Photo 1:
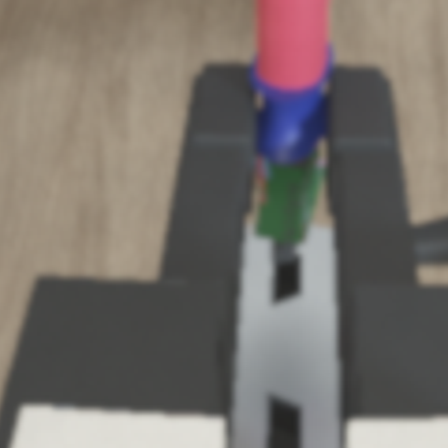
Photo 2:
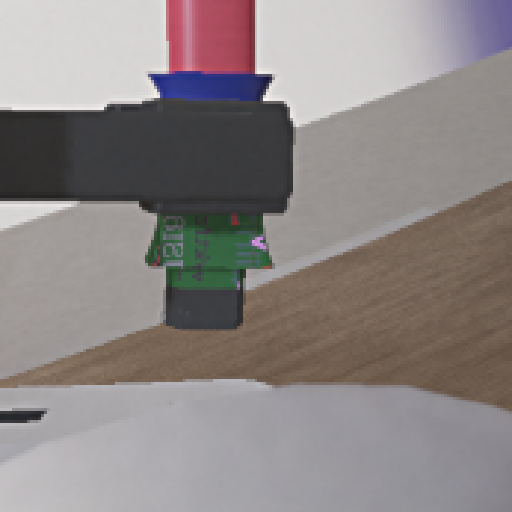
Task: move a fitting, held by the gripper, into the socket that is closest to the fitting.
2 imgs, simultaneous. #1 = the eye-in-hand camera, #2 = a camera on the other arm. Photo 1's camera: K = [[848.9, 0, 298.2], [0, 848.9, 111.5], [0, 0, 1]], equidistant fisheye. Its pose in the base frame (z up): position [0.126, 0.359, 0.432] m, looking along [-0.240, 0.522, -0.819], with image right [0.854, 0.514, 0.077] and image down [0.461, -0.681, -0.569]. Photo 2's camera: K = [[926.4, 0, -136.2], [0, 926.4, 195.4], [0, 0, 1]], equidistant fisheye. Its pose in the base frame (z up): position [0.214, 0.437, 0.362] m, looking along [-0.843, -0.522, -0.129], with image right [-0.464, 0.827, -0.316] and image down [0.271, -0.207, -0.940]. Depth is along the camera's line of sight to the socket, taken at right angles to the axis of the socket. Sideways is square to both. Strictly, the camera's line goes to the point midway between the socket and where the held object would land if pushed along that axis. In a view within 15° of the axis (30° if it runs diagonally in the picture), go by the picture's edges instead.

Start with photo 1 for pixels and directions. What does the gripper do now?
Turn the fitting 11.4° counterclockwise, as seen from its back end. Move the fitting 0.34 cm to the far side. Then guide it straight in.
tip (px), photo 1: [289, 241]
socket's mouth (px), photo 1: [287, 274]
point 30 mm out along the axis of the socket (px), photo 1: [289, 127]
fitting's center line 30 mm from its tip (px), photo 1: [292, 75]
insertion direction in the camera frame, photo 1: [-0.02, 0.80, 0.60]
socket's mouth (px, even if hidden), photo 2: [222, 407]
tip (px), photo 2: [204, 327]
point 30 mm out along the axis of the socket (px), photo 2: [234, 178]
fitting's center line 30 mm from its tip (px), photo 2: [211, 91]
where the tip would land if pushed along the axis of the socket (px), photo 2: [199, 409]
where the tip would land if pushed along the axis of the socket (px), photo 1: [288, 290]
